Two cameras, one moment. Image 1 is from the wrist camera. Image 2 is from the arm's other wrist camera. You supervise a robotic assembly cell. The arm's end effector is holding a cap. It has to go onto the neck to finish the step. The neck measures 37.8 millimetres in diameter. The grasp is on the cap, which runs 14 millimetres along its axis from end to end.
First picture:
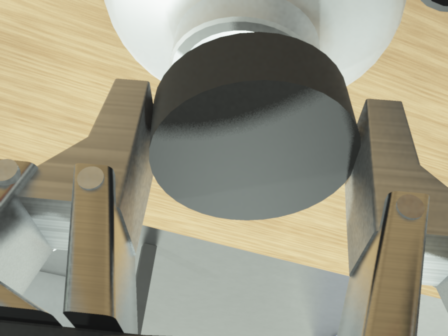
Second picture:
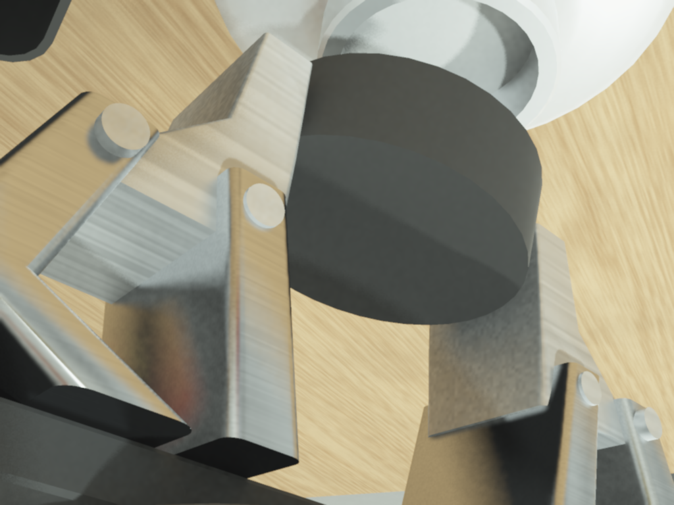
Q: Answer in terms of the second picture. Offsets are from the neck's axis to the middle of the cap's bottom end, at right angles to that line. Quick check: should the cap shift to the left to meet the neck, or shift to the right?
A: It should shift to the right.
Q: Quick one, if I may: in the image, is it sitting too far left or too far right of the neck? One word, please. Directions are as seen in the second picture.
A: left
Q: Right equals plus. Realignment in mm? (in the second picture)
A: 6.0 mm
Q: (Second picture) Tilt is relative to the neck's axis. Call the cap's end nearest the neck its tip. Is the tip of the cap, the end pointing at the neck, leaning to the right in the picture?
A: Yes
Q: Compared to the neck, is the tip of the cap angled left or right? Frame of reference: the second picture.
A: Right.
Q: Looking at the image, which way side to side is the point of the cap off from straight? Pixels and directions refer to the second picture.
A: Right
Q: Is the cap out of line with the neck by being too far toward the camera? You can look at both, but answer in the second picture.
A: No
